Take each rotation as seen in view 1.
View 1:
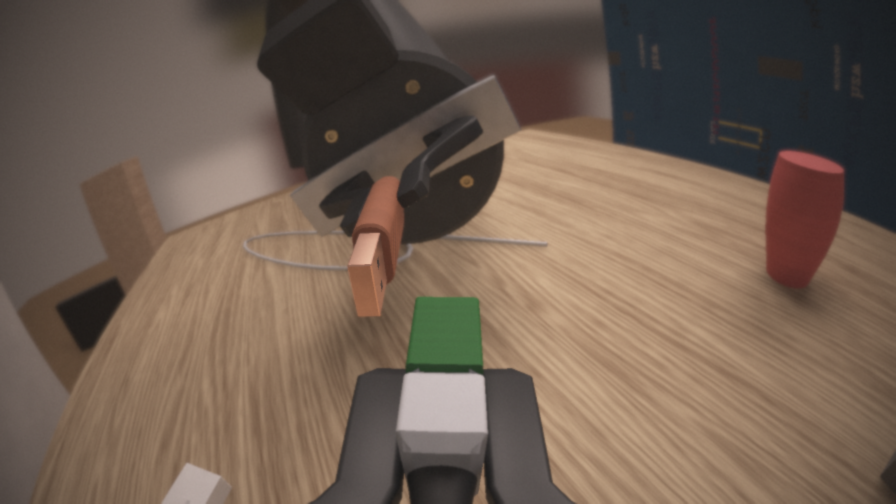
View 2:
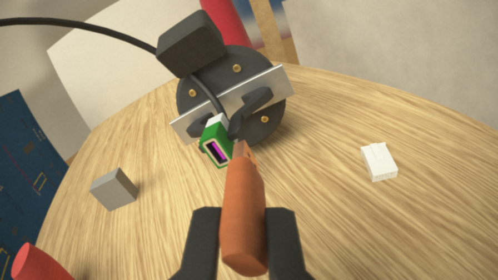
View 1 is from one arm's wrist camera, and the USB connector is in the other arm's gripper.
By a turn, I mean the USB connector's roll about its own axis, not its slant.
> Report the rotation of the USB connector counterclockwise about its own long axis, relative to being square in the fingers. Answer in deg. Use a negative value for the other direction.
-27
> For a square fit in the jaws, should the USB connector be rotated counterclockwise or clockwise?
Counterclockwise
